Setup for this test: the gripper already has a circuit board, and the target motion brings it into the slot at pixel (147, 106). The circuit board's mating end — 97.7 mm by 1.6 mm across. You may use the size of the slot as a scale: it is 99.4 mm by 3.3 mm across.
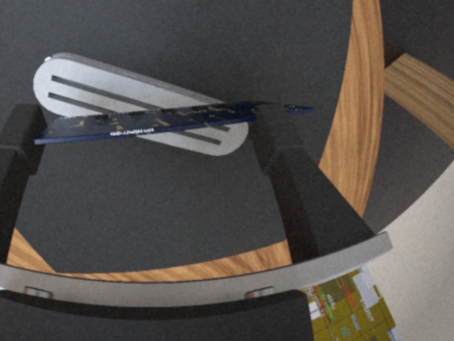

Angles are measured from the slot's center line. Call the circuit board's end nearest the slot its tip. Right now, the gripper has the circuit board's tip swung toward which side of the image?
Left
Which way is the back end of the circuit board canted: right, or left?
It's canted right.
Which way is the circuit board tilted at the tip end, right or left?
Left
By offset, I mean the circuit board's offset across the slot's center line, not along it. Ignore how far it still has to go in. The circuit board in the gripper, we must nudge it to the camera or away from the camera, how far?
Away from the camera, 1.5 mm.
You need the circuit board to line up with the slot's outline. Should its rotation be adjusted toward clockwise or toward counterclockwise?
It should be adjusted toward clockwise.
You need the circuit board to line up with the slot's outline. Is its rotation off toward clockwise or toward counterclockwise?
It's off toward counterclockwise.
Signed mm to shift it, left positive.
7.6 mm
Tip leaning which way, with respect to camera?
Away from the camera.
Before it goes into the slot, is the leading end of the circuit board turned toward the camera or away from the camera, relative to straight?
away
